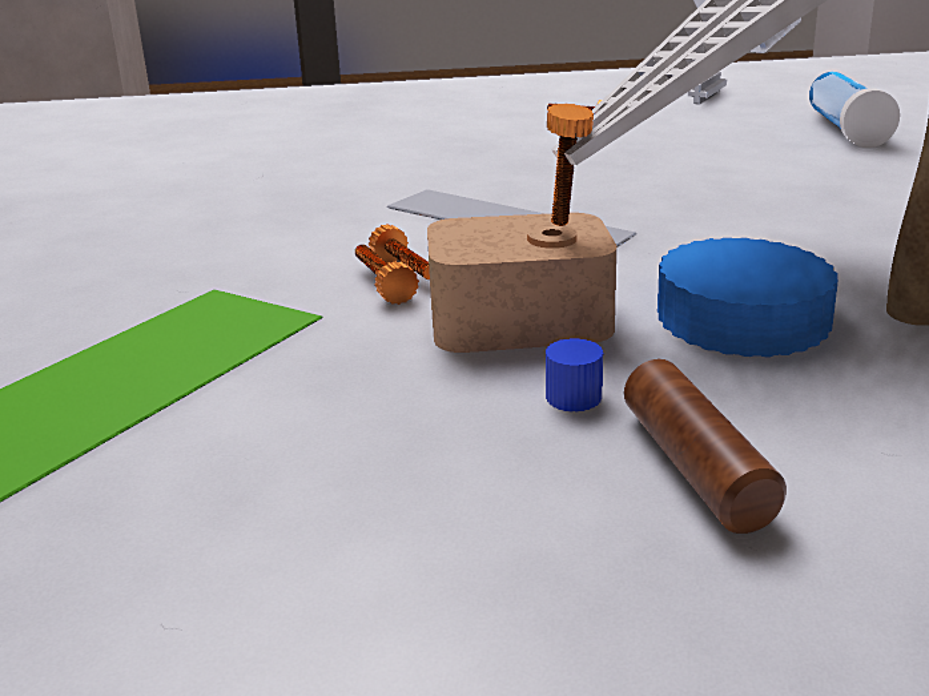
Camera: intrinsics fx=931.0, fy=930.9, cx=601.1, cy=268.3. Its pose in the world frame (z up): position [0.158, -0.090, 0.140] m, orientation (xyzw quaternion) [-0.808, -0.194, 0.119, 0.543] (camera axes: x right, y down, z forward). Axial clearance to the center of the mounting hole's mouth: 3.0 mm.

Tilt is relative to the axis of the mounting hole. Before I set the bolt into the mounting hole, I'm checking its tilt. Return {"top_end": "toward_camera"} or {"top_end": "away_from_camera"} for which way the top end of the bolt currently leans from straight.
{"top_end": "toward_camera"}
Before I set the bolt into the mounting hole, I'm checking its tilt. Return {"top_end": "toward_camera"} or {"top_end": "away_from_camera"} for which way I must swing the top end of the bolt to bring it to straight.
{"top_end": "away_from_camera"}
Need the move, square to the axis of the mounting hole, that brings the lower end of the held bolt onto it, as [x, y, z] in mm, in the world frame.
[-1.3, -2.7, 0.0]
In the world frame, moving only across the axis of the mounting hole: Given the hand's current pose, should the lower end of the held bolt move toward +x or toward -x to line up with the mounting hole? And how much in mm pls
1.3 mm -x
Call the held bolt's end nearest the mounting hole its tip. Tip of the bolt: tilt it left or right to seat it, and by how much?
Right by 5°
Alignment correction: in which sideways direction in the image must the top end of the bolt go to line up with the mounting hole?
Left
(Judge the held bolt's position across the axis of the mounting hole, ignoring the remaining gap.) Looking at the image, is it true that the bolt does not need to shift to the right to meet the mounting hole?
Yes
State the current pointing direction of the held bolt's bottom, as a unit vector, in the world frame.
[-0.14, 0.07, -0.99]
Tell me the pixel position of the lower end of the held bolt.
(559, 222)
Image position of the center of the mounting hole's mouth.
(552, 232)
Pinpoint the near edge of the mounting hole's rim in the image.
(552, 236)
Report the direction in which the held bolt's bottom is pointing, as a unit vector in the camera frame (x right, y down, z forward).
[-0.11, 0.86, 0.50]
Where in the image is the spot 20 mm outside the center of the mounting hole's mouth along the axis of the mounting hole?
(552, 174)
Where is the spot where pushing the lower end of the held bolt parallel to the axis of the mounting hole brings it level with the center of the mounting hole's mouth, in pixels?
(559, 230)
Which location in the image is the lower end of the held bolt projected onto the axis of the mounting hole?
(552, 223)
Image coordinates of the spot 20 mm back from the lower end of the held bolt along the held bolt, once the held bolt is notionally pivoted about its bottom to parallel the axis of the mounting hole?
(559, 163)
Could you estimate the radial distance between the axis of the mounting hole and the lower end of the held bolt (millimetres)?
3.0
